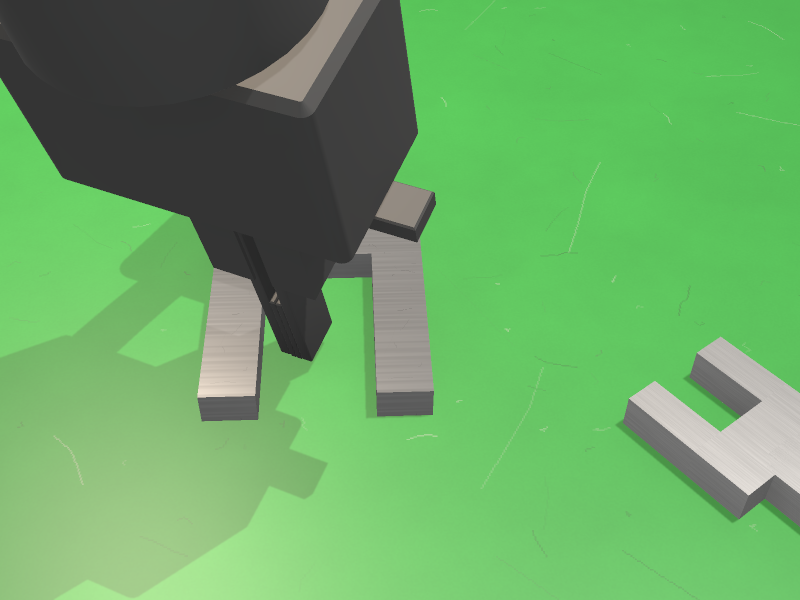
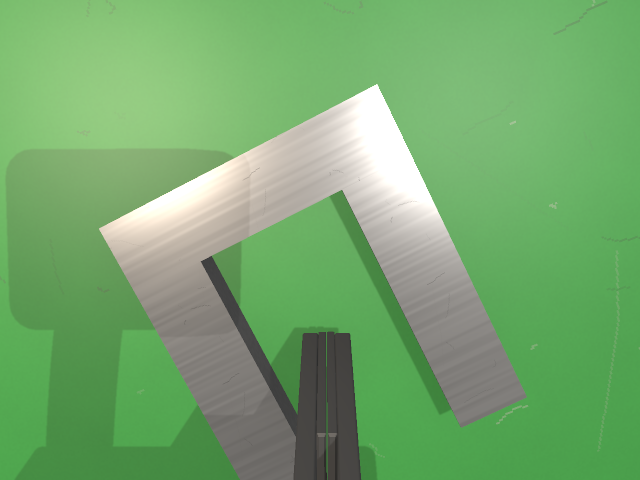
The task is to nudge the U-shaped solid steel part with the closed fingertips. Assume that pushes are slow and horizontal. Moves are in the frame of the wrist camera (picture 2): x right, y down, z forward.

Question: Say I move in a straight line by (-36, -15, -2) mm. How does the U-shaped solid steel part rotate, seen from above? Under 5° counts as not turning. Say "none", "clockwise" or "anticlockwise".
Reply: clockwise
